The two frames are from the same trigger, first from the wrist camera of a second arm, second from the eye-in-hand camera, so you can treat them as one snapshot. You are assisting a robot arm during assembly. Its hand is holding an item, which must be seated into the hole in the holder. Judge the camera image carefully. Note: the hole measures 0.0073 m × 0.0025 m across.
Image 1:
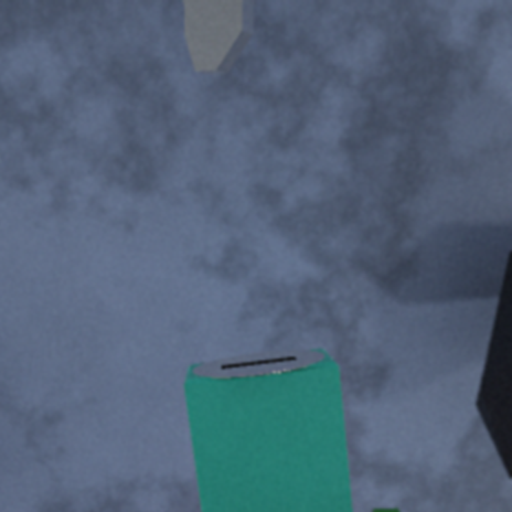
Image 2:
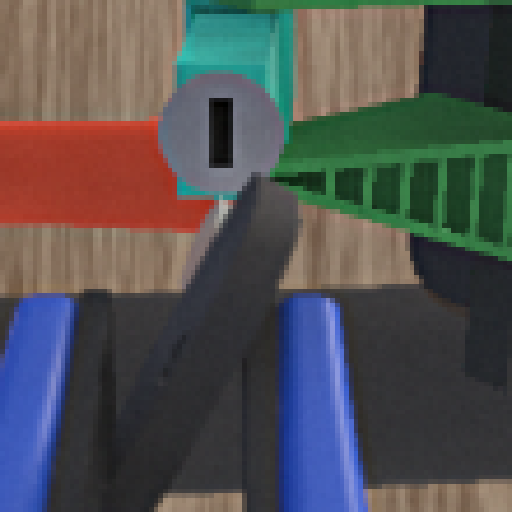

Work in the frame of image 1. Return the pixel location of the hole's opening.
x=258, y=363
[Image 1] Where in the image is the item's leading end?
x=211, y=72
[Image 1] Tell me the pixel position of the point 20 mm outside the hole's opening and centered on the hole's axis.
x=232, y=147
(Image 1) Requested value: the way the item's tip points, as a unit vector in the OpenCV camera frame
[-0.02, 0.96, 0.29]
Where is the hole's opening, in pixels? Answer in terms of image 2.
x=221, y=133
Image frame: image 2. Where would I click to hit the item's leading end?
x=211, y=231
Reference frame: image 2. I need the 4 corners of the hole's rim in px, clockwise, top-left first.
x=208, y=98, x=233, y=98, x=233, y=167, x=209, y=167
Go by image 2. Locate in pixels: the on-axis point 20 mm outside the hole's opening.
x=204, y=195
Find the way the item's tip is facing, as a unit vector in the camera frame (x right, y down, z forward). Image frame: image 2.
[0.00, -0.01, 1.00]
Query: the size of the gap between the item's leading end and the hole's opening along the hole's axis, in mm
26
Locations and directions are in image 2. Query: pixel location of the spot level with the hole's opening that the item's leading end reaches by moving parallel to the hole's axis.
x=232, y=143
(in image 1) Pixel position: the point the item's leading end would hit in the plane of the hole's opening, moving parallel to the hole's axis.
x=247, y=366
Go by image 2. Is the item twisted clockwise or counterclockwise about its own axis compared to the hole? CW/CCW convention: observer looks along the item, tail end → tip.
Clockwise
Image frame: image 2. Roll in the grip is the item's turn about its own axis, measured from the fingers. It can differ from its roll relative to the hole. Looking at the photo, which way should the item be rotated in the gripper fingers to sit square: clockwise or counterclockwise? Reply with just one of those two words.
counterclockwise
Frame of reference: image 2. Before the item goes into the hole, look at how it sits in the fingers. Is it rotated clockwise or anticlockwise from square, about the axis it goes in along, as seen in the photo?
It's rotated clockwise from square.
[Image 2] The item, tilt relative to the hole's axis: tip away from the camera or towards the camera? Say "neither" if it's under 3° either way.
Away
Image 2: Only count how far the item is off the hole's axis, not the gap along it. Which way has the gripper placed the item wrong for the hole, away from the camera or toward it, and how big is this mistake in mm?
Away from the camera, 1 mm.
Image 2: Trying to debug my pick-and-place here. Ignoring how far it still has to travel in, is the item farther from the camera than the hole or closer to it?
Farther
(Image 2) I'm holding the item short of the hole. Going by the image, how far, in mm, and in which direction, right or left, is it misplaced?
1 mm, right
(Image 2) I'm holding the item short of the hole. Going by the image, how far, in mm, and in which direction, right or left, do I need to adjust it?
1 mm, left
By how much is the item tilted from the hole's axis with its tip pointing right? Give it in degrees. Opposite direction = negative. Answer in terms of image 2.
-1.2
